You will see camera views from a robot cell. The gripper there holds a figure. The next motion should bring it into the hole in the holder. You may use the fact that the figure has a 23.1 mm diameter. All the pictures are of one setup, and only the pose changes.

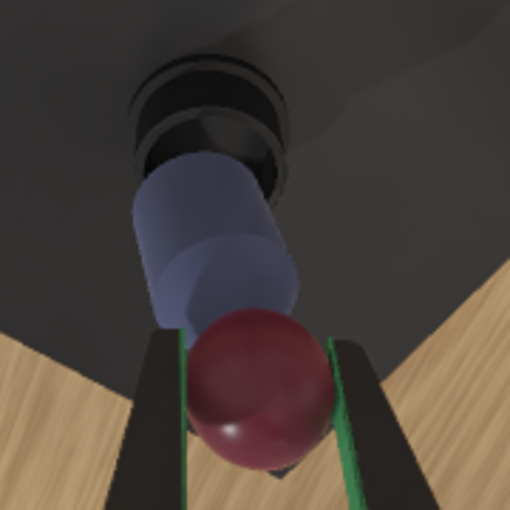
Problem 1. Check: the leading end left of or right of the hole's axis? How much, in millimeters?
2.7 mm left

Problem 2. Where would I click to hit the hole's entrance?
(210, 174)

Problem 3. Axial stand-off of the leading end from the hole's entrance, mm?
10.4 mm

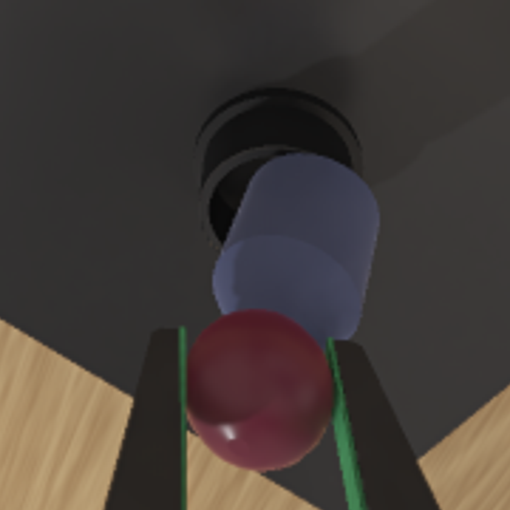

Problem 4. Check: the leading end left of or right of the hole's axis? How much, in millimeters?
6.1 mm right

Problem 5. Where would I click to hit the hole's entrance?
(277, 214)

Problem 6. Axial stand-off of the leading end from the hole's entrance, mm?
3.7 mm

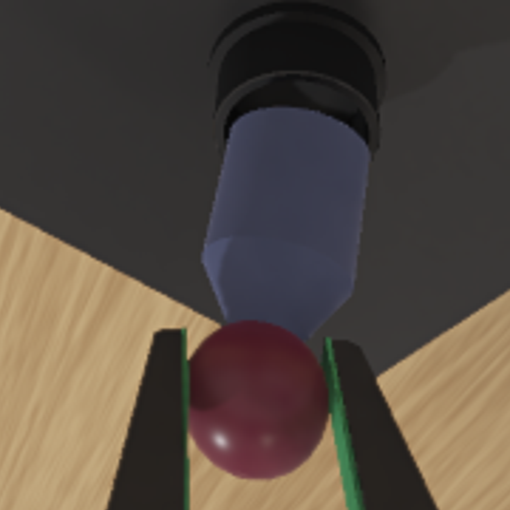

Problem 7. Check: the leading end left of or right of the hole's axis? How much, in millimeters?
0.6 mm right

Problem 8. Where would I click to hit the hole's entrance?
(295, 136)

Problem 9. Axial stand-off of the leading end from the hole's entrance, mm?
5.5 mm
